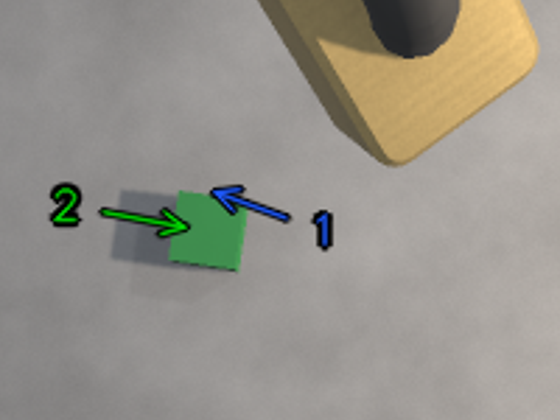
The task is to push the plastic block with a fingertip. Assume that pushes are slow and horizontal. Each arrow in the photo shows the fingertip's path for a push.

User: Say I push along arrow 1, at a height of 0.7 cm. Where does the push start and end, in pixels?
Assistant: From (286, 218) to (215, 192)

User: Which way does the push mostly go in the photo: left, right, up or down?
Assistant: left

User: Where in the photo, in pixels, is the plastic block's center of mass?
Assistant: (209, 232)

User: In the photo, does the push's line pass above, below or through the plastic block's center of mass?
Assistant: Above it

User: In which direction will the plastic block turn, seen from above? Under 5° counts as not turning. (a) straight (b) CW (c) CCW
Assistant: c
